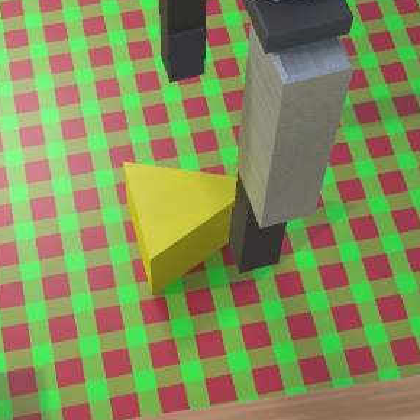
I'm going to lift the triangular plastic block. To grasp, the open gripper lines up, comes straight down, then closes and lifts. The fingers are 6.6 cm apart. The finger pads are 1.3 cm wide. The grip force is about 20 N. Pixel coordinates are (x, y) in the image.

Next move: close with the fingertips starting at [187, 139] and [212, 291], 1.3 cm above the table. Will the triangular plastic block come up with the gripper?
Yes
